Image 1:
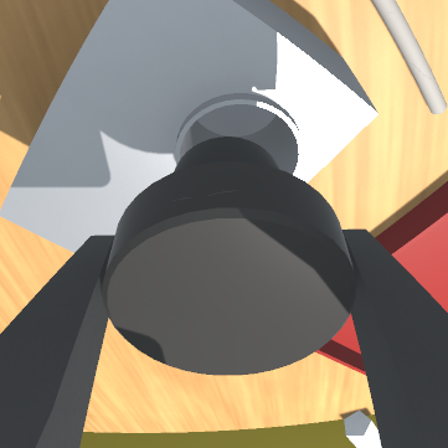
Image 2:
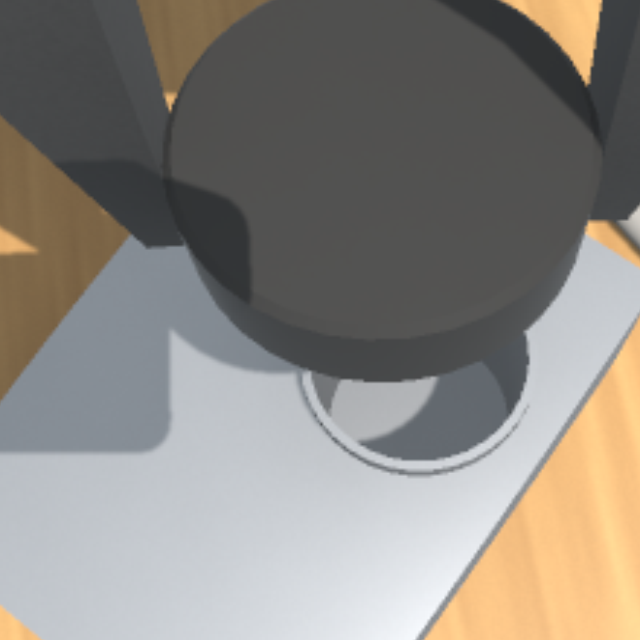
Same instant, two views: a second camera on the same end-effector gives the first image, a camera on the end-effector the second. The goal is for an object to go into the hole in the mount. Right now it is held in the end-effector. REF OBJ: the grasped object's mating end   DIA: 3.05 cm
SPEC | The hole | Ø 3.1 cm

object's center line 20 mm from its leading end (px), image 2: x=385, y=213
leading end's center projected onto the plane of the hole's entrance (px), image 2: x=393, y=330
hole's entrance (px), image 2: x=419, y=354
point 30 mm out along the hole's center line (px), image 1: x=244, y=237
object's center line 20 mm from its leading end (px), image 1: x=228, y=243
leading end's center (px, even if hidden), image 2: x=390, y=287

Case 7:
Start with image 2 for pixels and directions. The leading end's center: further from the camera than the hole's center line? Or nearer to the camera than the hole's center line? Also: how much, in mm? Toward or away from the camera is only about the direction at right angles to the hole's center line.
4 mm further

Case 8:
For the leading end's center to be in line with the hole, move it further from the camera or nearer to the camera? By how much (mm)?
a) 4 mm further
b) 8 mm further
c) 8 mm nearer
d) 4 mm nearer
d

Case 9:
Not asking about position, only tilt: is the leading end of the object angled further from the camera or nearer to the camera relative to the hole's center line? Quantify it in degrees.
2.1° nearer

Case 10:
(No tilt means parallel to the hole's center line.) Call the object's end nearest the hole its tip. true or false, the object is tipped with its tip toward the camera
true
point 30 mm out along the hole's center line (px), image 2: x=419, y=271
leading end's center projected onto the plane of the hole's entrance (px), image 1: x=225, y=145
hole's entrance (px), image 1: x=239, y=157

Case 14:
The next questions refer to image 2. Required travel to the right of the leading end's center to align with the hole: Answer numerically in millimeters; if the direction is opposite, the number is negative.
4

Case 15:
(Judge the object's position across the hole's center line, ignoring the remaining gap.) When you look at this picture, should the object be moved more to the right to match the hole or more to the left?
right
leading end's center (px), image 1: x=227, y=183

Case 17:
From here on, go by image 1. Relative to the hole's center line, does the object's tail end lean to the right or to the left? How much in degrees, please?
0.2° right
